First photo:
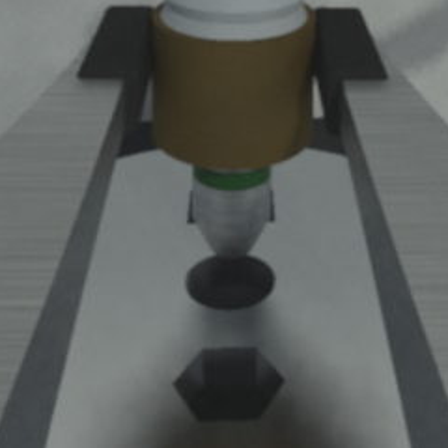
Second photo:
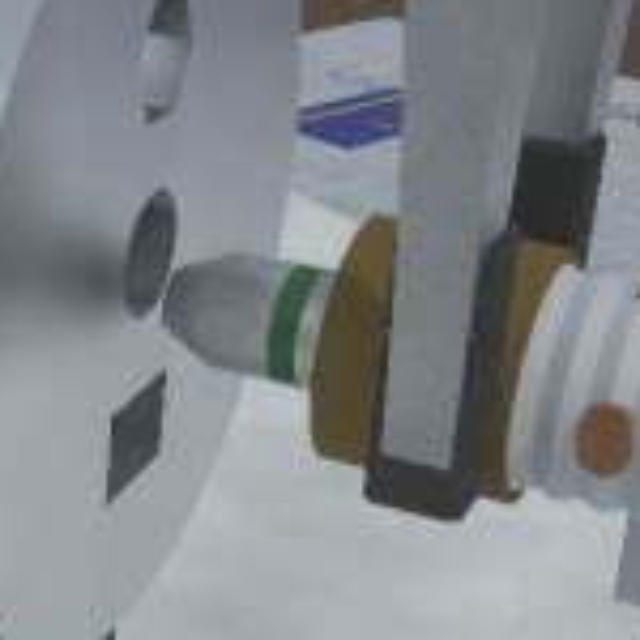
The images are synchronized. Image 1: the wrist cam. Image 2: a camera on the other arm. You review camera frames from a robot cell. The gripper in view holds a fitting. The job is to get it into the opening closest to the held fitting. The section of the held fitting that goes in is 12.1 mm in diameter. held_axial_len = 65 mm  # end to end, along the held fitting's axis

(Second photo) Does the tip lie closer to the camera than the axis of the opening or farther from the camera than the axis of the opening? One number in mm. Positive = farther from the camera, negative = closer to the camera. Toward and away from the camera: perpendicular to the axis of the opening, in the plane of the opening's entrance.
1

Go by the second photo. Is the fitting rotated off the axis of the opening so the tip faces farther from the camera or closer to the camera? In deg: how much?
farther, 2°

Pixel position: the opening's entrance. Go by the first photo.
(230,280)

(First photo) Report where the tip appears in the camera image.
(231,245)

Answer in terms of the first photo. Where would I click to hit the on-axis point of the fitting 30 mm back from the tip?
(233,60)

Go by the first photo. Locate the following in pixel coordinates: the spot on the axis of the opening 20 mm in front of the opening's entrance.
(228,154)

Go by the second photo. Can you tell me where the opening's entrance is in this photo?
(150,254)

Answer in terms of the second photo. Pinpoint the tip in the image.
(174,298)

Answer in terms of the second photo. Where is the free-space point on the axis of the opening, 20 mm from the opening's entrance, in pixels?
(340,293)

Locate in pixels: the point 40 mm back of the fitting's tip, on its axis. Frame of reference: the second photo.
(571,384)

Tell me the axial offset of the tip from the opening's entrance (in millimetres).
3 mm

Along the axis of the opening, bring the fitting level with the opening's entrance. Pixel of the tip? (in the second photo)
(147,292)

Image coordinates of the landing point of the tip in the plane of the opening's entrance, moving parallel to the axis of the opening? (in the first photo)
(231,263)

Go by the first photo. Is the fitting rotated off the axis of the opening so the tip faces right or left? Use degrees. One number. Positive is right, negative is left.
-2

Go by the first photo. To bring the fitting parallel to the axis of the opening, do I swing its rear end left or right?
left

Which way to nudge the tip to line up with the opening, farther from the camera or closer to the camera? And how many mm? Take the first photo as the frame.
closer, 4 mm

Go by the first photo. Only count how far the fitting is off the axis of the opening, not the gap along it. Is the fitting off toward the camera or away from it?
away
